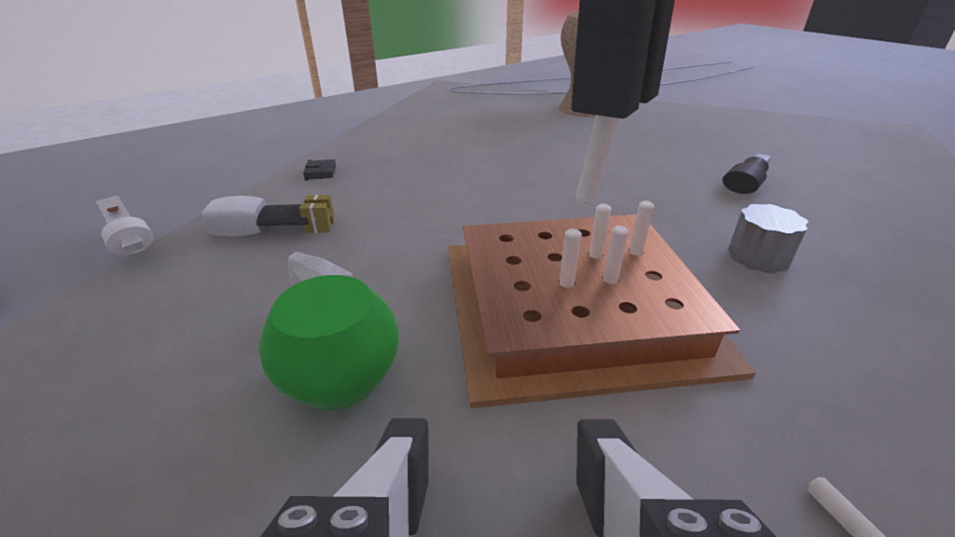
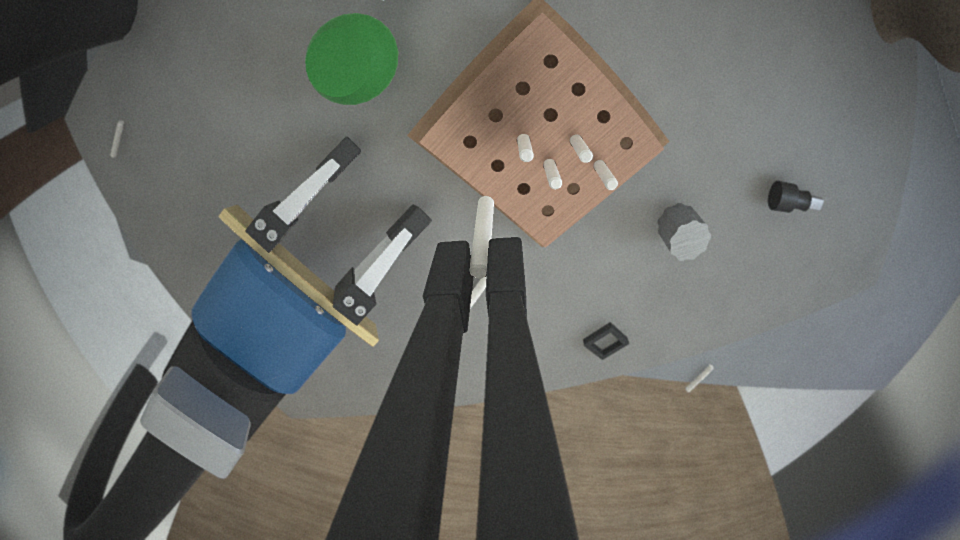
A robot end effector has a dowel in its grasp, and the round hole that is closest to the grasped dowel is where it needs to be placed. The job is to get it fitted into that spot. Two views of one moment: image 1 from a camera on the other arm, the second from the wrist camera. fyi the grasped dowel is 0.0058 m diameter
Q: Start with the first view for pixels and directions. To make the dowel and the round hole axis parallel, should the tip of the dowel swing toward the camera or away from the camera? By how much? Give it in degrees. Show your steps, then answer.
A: Tip at (584, 199)
20 mm back along its center line: (601, 137)
If it were straight, that would be at (593, 134)
The difference has a component of 1.6 px toward the camera
At about 1.24 px/mm, that's 1.6 / 1.24 = 1.3 mm
Its rear end leans asin(1.3 / 20) = 4° that way, so its tip points away from the camera
So: 4° toward
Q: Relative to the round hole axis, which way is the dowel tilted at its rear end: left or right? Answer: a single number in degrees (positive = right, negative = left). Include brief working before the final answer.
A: Tip at (584, 199)
20 mm back along its center line: (601, 137)
If it were straight, that would be at (593, 134)
The difference has a component of 7.8 px right
At about 3.7 px/mm, that's 7.8 / 3.7 = 2.1 mm
Its rear end leans asin(2.1 / 20) = 6° that way, so its tip points left
So: +6
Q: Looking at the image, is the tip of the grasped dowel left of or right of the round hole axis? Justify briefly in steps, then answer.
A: Tip at (584, 199), round hole at (580, 311)
Gap along the axis ≈ 45.3 mm
Pushed straight in, it lands at (568, 313)
Its miss has a component of 11.4 px left
Scale that way ≈ 2.85 px/mm
Offset = 11.4 / 2.85 = 4.0 mm
So: Left
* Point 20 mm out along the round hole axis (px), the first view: (587, 266)
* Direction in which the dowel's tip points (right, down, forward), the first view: [-0.08, 0.76, 0.65]
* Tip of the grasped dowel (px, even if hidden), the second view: (486, 201)
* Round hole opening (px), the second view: (497, 165)
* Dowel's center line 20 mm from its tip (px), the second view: (482, 235)
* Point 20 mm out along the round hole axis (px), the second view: (497, 181)
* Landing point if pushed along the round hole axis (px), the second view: (490, 160)
